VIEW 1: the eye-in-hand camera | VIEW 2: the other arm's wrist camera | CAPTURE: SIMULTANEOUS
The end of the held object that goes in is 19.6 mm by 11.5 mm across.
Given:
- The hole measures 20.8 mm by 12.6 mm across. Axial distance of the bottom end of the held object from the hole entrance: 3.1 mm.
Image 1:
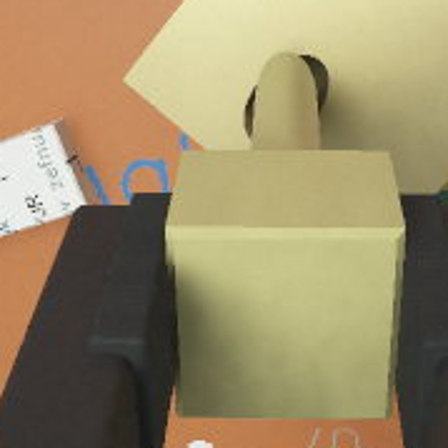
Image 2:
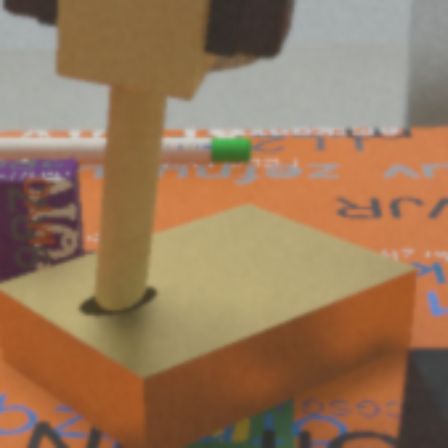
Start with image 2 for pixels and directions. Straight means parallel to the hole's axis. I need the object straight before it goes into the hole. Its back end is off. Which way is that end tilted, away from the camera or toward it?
Toward the camera.
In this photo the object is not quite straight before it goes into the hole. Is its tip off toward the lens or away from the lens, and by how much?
Away from the lens, 10°
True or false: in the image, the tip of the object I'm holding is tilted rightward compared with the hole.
False
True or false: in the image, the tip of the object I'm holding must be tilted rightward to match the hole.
True
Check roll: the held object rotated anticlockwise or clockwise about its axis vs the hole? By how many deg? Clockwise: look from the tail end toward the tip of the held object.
38° anticlockwise
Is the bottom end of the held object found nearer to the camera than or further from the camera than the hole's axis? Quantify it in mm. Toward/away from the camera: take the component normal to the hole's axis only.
0.5 mm further
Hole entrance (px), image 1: (285, 101)
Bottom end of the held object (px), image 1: (285, 101)
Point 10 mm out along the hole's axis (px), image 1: (276, 113)
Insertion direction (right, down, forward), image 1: [0.18, -0.30, 0.93]
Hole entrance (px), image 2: (118, 300)
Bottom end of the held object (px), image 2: (121, 286)
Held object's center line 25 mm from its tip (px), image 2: (129, 191)
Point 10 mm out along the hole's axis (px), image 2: (116, 260)
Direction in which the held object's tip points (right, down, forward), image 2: [-0.07, 0.80, 0.60]
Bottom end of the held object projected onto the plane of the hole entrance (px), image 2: (121, 299)
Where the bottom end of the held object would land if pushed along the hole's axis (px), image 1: (288, 97)
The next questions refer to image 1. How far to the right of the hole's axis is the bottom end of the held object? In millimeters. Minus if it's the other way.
0.5
